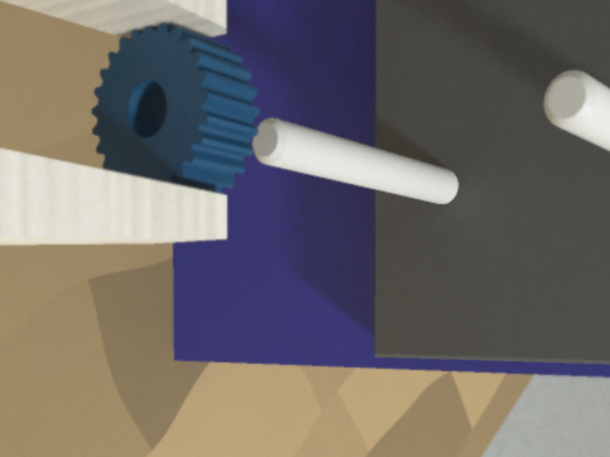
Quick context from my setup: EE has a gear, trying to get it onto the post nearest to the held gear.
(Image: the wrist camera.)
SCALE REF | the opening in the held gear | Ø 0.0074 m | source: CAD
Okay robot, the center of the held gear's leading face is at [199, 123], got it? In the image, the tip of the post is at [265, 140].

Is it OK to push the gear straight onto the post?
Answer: Yes. It's lined up and straight, so guide it straight on.
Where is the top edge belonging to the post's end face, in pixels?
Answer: [268, 123]
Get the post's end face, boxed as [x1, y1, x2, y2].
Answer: [253, 123, 277, 157]
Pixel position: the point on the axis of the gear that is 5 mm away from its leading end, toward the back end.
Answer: [171, 115]
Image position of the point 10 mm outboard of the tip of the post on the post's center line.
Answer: [216, 127]
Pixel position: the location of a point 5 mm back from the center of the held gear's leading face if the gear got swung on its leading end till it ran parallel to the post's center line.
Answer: [171, 115]
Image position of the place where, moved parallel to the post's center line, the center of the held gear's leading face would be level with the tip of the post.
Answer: [265, 140]
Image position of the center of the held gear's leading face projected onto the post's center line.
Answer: [199, 122]
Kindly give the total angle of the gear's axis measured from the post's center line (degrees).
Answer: 1 deg
